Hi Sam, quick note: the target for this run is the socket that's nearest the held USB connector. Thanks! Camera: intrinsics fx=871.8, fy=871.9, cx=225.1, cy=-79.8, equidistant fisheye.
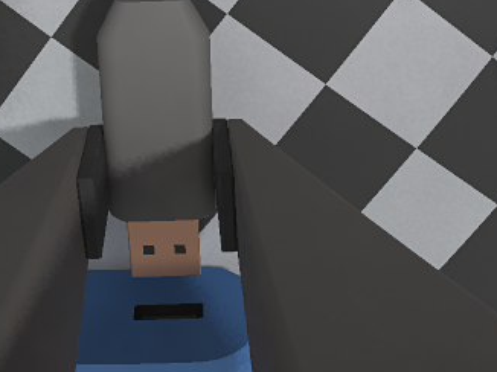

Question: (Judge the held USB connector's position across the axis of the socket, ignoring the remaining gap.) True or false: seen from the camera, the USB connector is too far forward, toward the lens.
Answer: False
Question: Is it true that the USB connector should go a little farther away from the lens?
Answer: No
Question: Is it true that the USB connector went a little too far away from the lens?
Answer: Yes
